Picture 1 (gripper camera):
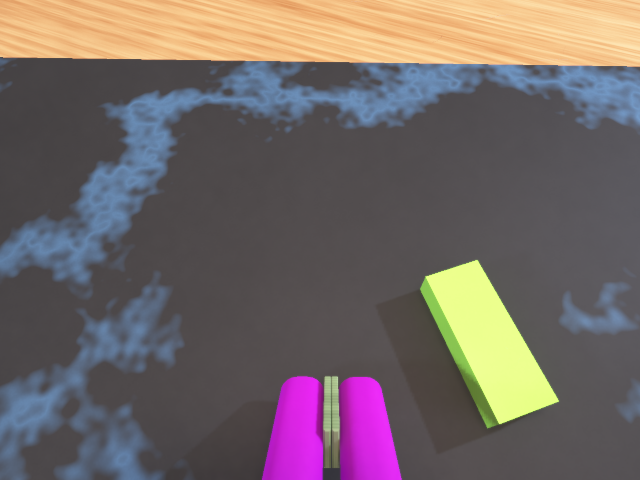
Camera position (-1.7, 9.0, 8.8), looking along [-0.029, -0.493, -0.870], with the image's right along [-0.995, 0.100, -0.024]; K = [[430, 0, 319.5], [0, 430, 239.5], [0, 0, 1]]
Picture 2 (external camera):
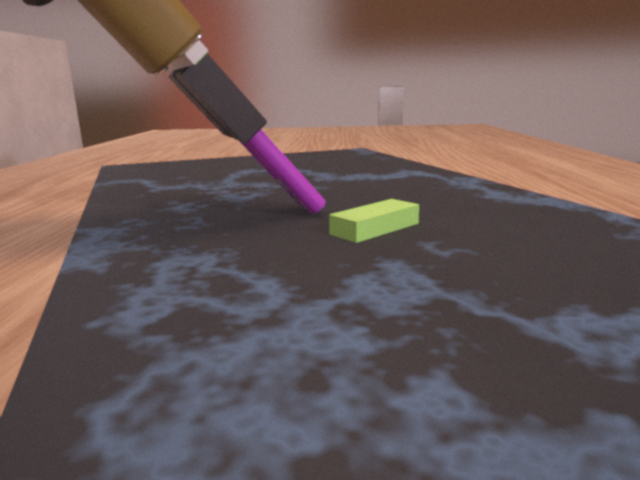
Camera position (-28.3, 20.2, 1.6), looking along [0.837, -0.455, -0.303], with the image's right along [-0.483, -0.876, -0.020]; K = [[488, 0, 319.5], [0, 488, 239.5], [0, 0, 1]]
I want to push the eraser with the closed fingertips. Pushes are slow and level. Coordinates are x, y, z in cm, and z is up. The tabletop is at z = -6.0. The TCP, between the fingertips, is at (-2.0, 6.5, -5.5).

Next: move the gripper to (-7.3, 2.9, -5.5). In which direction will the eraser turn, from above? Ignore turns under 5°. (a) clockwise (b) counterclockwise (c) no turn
a

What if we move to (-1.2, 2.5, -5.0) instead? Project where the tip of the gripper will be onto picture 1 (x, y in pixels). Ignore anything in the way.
(297, 274)

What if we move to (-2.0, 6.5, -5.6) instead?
(331, 393)

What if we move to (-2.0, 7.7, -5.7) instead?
(335, 433)
